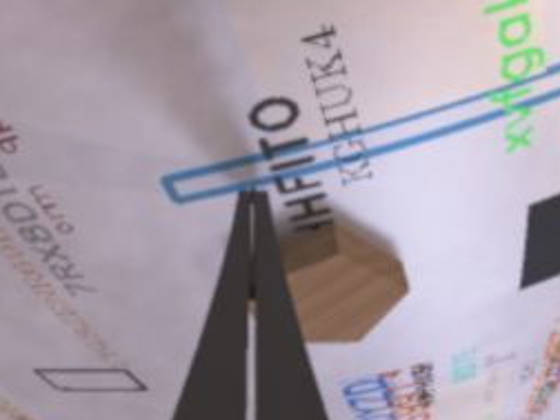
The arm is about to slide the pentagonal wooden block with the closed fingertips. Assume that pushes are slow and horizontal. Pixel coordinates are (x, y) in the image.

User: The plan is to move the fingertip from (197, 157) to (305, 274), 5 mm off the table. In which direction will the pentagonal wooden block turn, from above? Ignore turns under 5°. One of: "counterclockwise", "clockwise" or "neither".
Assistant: neither
